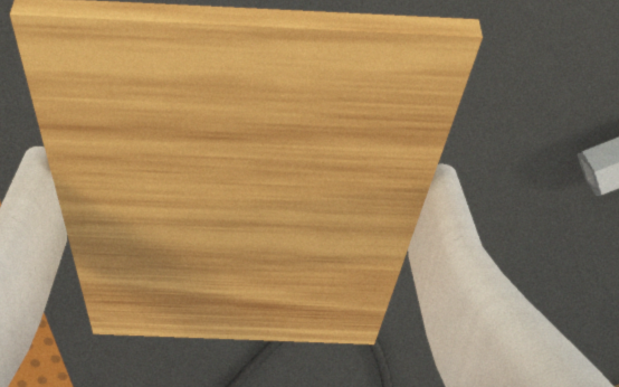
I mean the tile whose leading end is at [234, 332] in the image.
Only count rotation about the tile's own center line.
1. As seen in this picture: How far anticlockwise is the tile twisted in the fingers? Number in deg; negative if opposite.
0

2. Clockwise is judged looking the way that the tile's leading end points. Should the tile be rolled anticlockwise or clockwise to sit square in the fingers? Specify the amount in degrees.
0 degrees

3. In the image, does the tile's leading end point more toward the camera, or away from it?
away
